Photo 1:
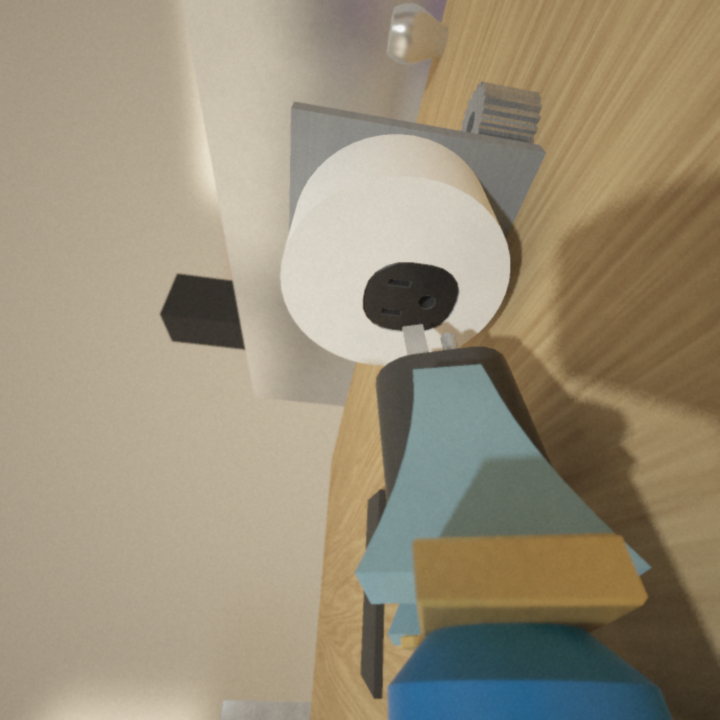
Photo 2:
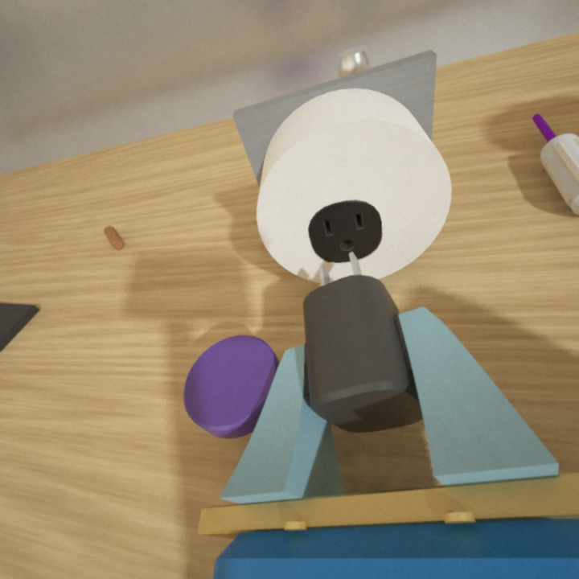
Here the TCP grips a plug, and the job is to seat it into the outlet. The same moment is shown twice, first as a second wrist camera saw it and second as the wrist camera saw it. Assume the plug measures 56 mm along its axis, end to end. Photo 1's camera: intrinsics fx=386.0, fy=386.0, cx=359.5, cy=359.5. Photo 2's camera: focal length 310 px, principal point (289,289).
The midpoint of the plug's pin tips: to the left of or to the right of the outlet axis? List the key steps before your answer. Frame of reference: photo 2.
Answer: Tip at (343,270), outlet at (345,234)
Gap along the axis ≈ 15.0 mm
Pushed straight in, it lands at (340,246)
Its miss has a component of 6.7 px to the left
Scale that way ≈ 2.4 px/mm
Offset = 6.7 / 2.4 = 2.8 mm
Final answer: Left
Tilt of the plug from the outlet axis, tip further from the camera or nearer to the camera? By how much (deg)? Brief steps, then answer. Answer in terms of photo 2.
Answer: Tip at (343,270)
50 mm back along its center line: (368,393)
If it were straight, that would be at (361,390)
The difference has a component of 4.1 px further from the camera
At about 1.47 px/mm, that's 4.1 / 1.47 = 2.8 mm
Its back end leans asin(2.8 / 50) = 3° that way, so its tip points nearer to the camera
Final answer: Nearer, 3 degrees
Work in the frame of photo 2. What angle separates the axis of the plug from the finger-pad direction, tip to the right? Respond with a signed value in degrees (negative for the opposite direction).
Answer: -1
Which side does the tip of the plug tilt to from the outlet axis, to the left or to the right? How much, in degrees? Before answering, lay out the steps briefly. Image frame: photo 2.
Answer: Tip at (343,270)
50 mm back along its center line: (368,393)
If it were straight, that would be at (361,390)
The difference has a component of 6.6 px to the right
At about 3.47 px/mm, that's 6.6 / 3.47 = 1.9 mm
Its back end leans asin(1.9 / 50) = 2° that way, so its tip points to the left
Final answer: Left, 2 degrees
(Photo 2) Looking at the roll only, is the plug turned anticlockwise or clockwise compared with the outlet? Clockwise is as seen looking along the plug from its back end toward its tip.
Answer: Anticlockwise
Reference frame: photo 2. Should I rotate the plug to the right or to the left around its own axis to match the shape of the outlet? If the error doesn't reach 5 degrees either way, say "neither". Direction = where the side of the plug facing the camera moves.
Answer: Right
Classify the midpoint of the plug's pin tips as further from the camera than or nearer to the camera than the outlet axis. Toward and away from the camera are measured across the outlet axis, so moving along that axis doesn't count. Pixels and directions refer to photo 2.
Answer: Further
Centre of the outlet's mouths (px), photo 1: (410,300)
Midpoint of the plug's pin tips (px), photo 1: (428,339)
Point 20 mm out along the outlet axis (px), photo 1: (414,341)
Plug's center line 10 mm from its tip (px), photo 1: (434,361)
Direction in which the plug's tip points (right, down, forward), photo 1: [-0.04, -0.72, 0.70]
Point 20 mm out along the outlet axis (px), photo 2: (350,267)
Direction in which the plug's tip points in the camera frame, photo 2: [-0.03, -0.77, 0.64]
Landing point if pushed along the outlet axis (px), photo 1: (424,309)
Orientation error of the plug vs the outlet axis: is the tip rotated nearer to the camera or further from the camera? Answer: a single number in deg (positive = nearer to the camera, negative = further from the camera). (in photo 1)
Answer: -1
